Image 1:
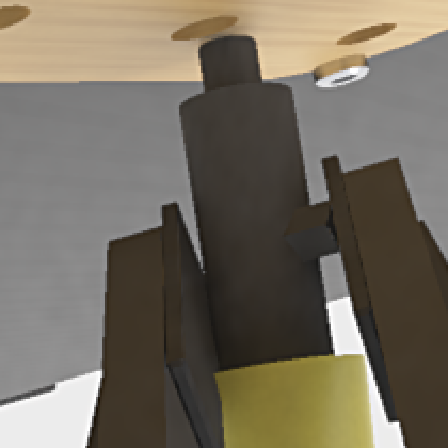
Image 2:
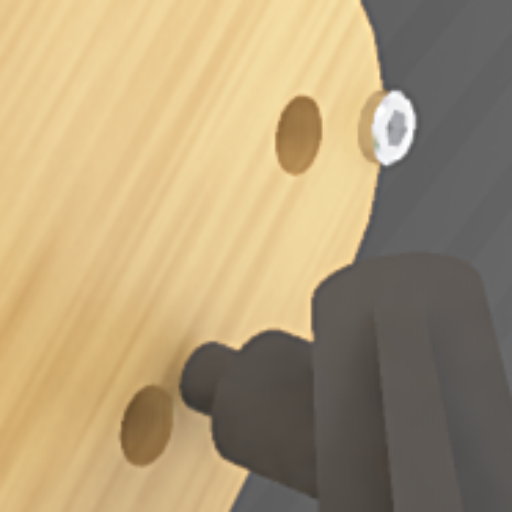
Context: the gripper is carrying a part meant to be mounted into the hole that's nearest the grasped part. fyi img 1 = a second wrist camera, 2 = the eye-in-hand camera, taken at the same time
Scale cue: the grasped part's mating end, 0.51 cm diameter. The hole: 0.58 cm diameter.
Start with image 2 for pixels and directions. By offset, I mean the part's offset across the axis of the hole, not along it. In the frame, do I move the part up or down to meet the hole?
down

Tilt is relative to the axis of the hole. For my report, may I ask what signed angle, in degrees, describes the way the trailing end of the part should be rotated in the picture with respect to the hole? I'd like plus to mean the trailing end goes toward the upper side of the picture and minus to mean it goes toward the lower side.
+7°

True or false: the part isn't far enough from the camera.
False

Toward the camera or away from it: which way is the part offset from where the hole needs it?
Away
